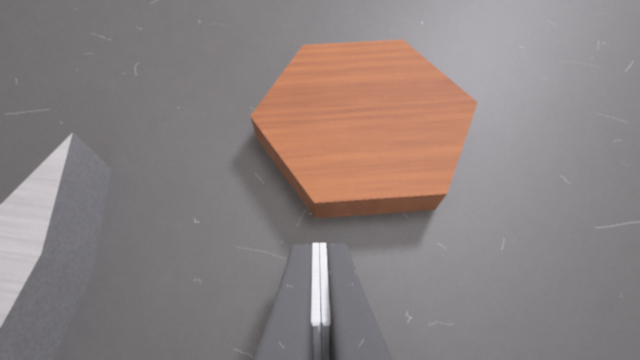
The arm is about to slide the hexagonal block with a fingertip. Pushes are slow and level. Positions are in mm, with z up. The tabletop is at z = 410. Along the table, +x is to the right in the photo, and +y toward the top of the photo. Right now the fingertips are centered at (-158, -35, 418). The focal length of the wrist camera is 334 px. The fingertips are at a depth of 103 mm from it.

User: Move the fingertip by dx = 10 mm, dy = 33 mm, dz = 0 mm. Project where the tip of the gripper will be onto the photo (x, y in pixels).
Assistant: (349, 171)

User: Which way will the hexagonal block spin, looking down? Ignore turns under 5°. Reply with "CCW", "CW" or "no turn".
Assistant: no turn

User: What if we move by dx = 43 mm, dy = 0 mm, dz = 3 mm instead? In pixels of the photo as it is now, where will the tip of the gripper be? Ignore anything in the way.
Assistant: (463, 259)

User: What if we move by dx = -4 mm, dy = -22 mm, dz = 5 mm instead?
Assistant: (304, 342)
